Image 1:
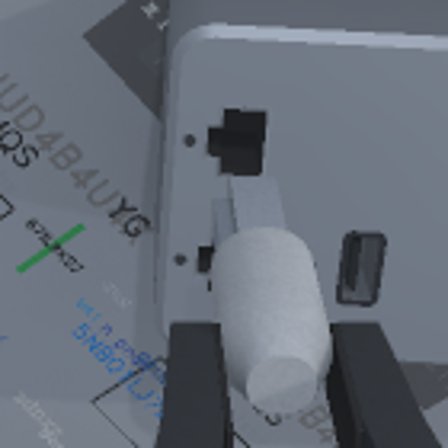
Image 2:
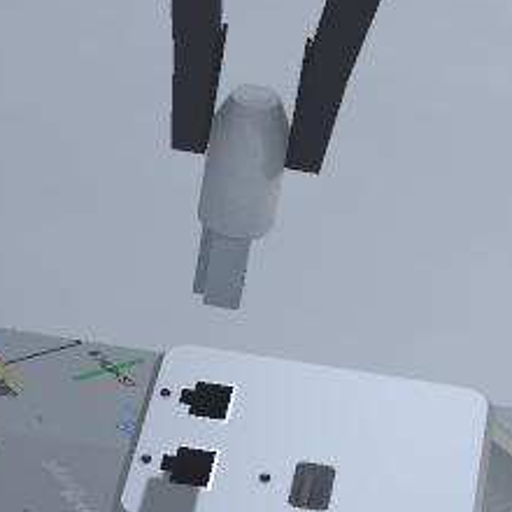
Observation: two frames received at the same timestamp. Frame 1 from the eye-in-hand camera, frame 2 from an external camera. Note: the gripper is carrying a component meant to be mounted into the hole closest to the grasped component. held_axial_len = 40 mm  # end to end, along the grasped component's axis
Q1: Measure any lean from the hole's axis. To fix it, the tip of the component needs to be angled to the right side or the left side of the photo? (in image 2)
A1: It needs to be angled to the right side.
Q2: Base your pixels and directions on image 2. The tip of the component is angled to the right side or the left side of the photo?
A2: It is angled to the left side.
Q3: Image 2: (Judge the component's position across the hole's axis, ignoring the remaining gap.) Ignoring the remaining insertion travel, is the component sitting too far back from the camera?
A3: Yes.
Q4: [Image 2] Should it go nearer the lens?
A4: Yes
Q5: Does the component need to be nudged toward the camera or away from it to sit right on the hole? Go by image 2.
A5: Toward it
